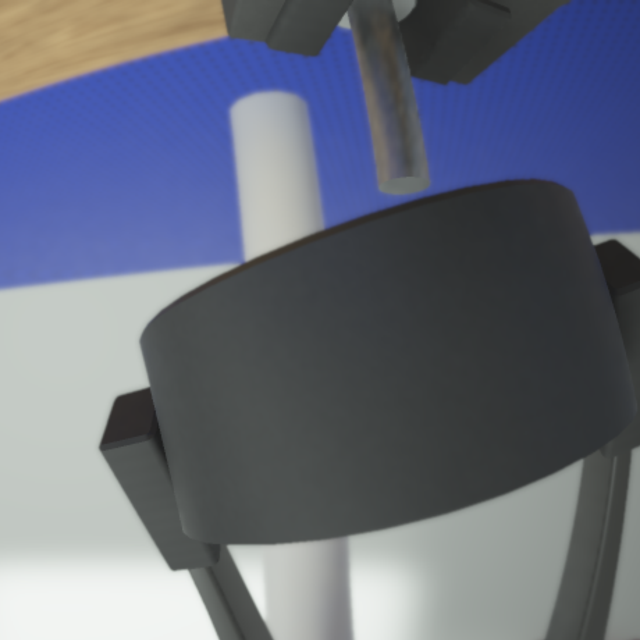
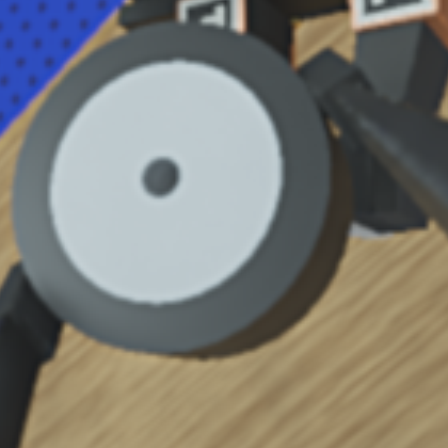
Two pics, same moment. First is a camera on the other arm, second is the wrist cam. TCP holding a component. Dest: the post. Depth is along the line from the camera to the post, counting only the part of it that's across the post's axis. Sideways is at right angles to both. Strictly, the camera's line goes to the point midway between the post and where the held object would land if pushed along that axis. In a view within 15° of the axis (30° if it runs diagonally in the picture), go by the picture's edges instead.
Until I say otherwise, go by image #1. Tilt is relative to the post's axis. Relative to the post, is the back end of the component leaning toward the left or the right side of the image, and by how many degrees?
Toward the right side, 15 degrees
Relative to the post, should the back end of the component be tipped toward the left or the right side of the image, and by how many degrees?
Toward the left side, 15 degrees
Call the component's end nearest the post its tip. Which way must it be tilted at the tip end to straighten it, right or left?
right
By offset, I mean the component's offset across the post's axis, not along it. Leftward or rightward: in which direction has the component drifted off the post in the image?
Leftward
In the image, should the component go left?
No
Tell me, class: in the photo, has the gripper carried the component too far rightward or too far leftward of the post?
It has carried it too far leftward.
